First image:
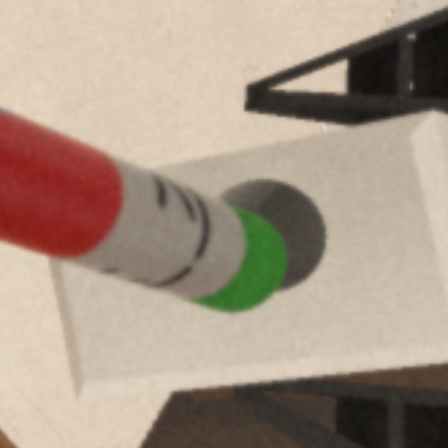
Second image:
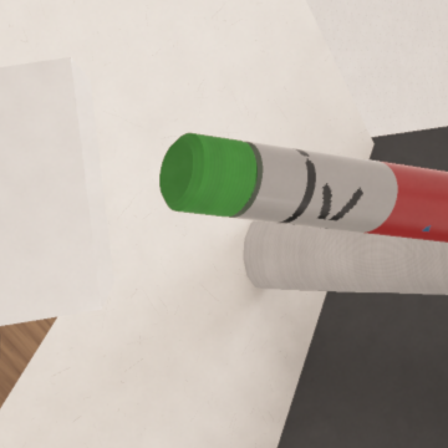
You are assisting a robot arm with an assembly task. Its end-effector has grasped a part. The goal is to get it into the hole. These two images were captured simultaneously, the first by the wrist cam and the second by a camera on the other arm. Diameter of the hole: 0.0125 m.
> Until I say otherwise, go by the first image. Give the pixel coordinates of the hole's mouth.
(262, 236)
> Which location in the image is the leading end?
(238, 264)
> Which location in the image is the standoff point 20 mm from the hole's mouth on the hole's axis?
(213, 243)
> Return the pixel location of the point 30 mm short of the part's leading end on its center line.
(73, 202)
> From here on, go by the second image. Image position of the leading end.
(175, 171)
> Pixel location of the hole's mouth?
(78, 205)
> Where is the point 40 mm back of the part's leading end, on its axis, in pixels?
(415, 203)
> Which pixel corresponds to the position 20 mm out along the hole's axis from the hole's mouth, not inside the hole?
(226, 182)
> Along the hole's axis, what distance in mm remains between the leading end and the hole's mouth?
13.2 mm
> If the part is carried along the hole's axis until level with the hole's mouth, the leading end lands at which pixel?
(76, 187)
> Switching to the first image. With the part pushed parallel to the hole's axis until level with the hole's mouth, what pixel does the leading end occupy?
(269, 257)
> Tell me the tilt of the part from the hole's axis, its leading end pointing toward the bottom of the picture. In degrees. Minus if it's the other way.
12.6
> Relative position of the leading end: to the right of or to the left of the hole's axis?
right
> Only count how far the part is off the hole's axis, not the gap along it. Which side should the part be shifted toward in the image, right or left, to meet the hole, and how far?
Left, 0.7 mm
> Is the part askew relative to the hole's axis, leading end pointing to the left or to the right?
right
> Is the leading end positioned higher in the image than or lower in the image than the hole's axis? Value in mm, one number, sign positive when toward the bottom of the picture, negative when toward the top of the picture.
2.3
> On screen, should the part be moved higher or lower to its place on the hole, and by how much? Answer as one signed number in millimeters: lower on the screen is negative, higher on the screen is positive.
+2.3 mm
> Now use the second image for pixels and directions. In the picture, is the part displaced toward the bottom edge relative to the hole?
No
